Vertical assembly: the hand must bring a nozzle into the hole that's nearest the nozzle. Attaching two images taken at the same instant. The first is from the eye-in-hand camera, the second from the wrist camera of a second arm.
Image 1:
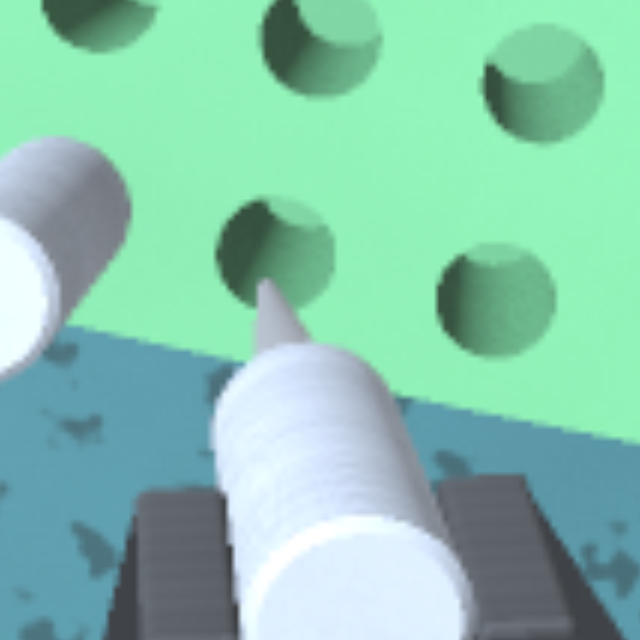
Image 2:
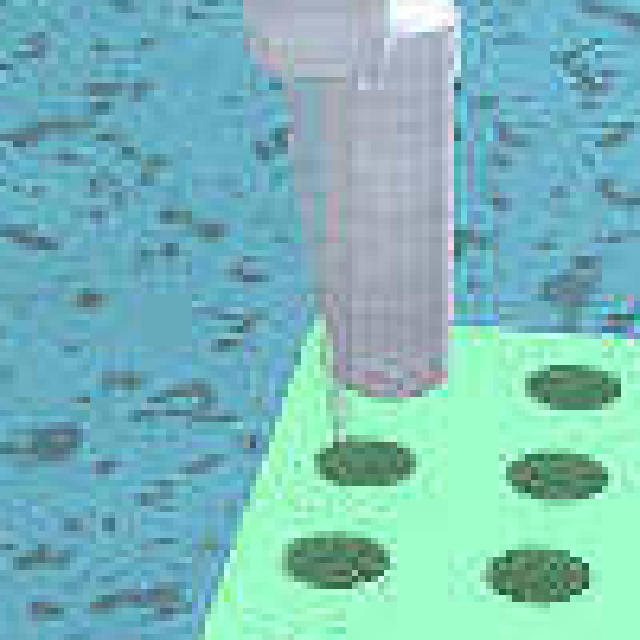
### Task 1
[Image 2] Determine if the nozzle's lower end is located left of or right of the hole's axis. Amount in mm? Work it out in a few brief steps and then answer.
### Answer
Tip at [340, 439], hole at [364, 462]
Gap along the axis ≈ 2.9 mm
Pushed straight in, it lands at [340, 460]
Its miss has a component of 24.0 px left
Scale that way ≈ 8.0 px/mm
Offset = 24.0 / 8.0 = 3.0 mm
Final answer: 3.0 mm left

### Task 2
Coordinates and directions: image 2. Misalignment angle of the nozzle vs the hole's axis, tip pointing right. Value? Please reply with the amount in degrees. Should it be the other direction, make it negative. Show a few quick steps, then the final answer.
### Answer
Tip at [340, 439]
50 mm back along its center line: [321, 70]
If it were straight, that would be at [334, 41]
The difference has a component of 12.4 px left
At about 8.94 px/mm, that's 12.4 / 8.94 = 1.4 mm
Its tail end leans asin(1.4 / 50) = 2° that way, so its tip points right
Final answer: 2

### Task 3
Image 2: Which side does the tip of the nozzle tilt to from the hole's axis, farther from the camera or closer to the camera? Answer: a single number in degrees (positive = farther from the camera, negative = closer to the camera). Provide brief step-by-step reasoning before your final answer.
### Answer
If it were straight, the nozzle would be seen about 62° from end-on
It's seen about 53° from end-on
Its tail end leans 62 - 53 = 9° closer to the camera, so its tip points farther from the camera
Final answer: 9
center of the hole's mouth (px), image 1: [276, 255]
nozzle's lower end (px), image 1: [267, 287]
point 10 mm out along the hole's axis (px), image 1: [268, 273]
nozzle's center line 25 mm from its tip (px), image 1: [283, 347]
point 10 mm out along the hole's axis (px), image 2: [363, 389]
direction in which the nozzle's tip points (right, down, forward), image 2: [0.00, 0.67, 0.74]
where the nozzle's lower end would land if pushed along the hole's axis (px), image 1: [269, 281]
